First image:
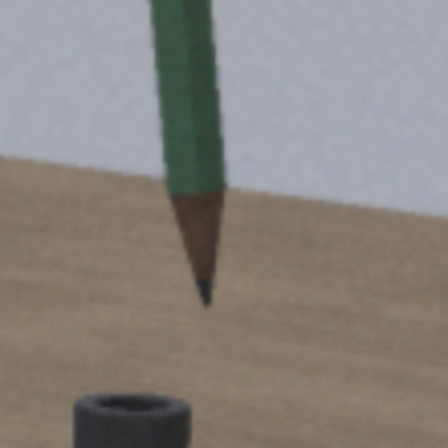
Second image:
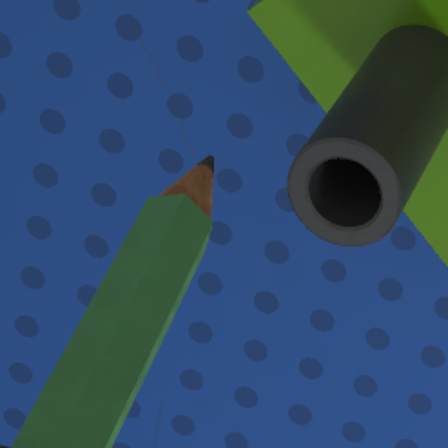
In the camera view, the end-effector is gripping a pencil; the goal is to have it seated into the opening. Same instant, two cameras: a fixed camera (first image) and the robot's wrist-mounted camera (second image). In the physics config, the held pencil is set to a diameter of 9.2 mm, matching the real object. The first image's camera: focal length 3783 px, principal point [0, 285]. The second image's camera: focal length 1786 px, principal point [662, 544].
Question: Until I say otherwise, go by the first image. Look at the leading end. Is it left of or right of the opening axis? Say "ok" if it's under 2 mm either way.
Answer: right

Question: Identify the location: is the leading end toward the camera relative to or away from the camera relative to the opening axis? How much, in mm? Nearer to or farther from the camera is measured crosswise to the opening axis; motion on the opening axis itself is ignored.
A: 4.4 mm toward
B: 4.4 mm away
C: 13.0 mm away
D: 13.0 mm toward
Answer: C

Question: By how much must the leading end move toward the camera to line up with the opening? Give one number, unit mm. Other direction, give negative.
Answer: 13.0

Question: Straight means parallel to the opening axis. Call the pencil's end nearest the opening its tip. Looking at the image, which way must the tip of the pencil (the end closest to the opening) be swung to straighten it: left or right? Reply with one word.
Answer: left

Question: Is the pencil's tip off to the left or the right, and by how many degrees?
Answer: The right, 7°

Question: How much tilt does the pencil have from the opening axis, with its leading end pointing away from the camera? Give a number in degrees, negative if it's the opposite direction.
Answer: 2

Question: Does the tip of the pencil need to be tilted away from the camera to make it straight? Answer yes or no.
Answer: no
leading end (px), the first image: [207, 306]
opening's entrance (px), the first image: [133, 402]
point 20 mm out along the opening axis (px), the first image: [137, 253]
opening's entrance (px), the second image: [343, 194]
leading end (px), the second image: [210, 158]
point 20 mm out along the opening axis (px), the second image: [304, 257]
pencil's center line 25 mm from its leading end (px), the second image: [156, 264]
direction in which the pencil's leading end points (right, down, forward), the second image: [0.06, -0.65, 0.76]
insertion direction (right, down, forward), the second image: [0.10, -0.55, 0.83]
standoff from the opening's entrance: 11.1 mm
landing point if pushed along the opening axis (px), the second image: [236, 126]
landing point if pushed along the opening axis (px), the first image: [204, 387]

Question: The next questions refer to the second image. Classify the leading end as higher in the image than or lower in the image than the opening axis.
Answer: higher

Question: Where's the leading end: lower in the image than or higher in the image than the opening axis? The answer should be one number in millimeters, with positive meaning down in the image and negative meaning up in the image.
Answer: -8.9
